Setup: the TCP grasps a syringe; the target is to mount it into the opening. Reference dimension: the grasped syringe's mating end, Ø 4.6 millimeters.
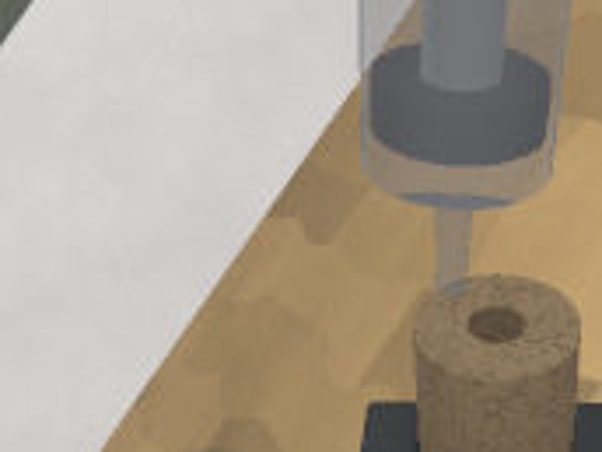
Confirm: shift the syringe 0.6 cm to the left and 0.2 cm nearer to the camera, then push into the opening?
Not yet. That move goes the wrong way. Swing the syringe's tail end 4° to the left and 4° nearer to the camera, pivoting on its tip. Move the syringe 0.6 cm to the right and 0.2 cm nearer to the camera. Then slide it straight in.
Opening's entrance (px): [496, 324]
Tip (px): [450, 289]
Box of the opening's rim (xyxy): [467, 306, 525, 342]
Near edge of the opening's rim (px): [497, 343]
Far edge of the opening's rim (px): [496, 306]
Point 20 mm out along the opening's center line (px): [497, 187]
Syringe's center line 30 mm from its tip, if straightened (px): [444, 65]
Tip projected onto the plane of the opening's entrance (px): [450, 313]
